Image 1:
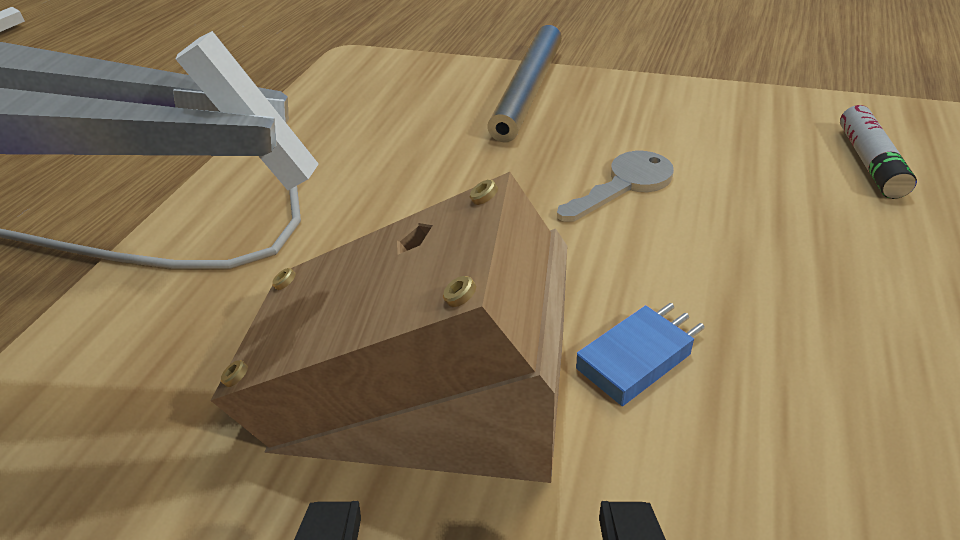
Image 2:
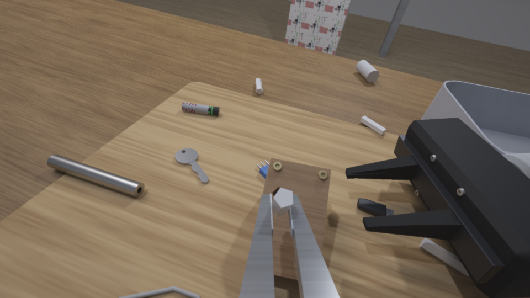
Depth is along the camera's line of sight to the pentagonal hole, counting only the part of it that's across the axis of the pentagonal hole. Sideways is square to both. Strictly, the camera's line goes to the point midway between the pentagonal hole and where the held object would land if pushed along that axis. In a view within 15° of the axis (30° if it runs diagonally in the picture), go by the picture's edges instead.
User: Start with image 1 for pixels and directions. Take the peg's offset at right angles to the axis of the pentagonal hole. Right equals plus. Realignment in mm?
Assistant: 10.0 mm
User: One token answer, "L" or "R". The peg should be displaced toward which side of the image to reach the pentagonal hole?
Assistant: R
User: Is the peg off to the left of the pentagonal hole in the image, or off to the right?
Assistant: It's off to the left.
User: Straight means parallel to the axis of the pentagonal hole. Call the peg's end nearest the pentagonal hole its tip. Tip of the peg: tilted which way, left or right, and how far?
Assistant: 2° to the left
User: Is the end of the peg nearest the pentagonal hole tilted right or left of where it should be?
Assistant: left
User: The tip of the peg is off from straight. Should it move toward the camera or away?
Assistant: toward
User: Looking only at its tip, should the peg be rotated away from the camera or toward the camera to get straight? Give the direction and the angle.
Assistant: Toward the camera, 2°
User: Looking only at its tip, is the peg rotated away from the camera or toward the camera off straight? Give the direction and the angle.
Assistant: Away from the camera, 2°
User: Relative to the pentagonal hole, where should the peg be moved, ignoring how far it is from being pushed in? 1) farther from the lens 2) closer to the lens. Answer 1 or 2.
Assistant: 2
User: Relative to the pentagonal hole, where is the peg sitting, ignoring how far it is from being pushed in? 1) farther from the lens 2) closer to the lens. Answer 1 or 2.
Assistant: 1
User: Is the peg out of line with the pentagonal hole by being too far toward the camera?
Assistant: No
